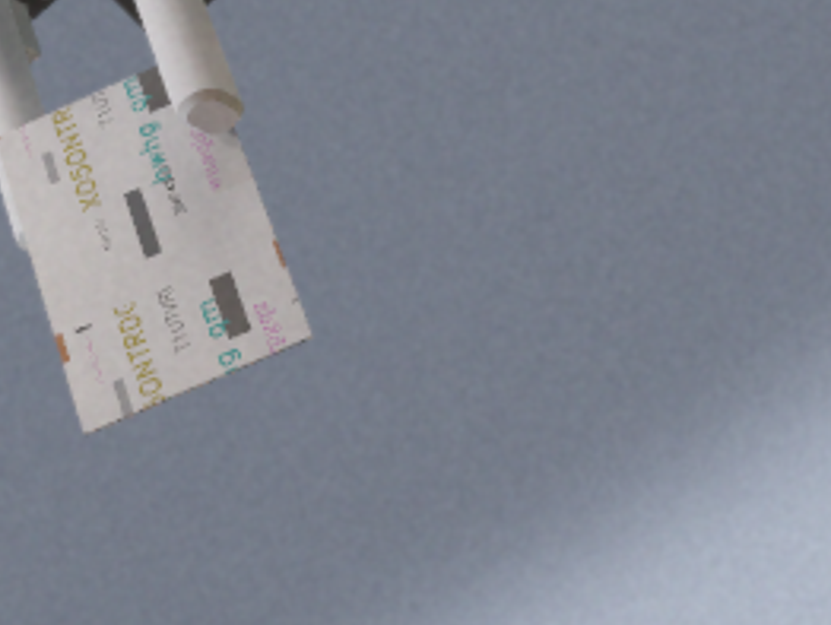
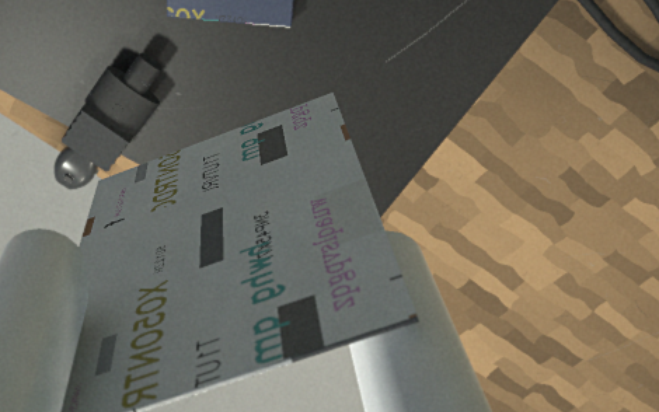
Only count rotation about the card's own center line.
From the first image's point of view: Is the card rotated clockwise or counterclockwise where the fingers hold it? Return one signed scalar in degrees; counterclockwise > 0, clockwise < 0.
-22
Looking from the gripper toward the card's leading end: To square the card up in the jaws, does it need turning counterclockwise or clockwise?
Clockwise
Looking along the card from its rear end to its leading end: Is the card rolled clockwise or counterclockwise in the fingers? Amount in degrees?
22° counterclockwise
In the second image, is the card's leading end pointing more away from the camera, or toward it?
Away
